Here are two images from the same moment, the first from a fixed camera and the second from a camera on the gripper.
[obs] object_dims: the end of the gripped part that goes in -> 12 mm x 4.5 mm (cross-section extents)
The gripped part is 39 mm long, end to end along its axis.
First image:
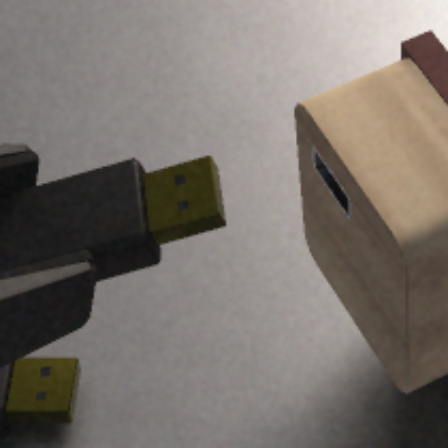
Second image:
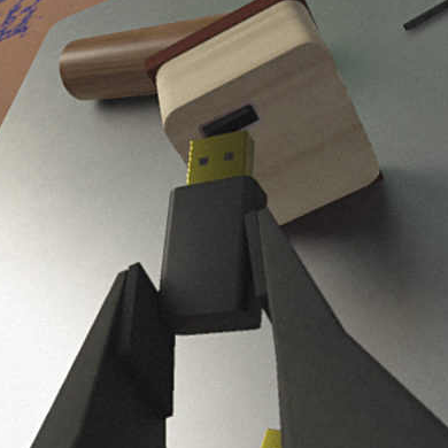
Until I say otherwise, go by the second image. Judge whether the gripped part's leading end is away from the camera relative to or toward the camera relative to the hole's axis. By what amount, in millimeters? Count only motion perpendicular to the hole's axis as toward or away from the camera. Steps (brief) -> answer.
The second image: tip at (222, 141), hole at (230, 123)
The first image: tip at (218, 190), hole at (331, 182)
Let g be the gap along the axis, d the offset away from the second image's camera, and s the offset to the right in the second image
s ≈ -2.5 mm
In the second image it looks 2.8 mm out along the axis: 0.56 g + 0.83 d + 0.01 s = 2.8
In the first image it looks 17.6 mm out along the axis: 0.96 g + 0.24 d - 0.1 s = 17.6
Solving: g = 20.7 mm, d = -10.6 mm
So: Toward, 10.6 mm
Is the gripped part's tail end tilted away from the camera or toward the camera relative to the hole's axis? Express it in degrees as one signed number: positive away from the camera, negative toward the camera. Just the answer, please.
18
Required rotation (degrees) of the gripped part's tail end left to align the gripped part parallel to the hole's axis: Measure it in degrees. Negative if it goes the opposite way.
-16
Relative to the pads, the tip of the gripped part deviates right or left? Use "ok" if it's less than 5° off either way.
Right
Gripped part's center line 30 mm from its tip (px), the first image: (45, 239)
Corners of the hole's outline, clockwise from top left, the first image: (314, 149), (348, 198), (349, 216), (315, 167)
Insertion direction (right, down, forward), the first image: [0.86, -0.36, 0.37]
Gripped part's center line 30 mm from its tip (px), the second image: (211, 278)
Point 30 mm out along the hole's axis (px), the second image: (253, 206)
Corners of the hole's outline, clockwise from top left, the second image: (200, 128), (250, 102), (260, 119), (210, 144)
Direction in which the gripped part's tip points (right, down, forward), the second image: [0.09, -0.87, 0.49]
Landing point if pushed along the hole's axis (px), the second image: (209, 88)
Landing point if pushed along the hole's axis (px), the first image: (329, 142)
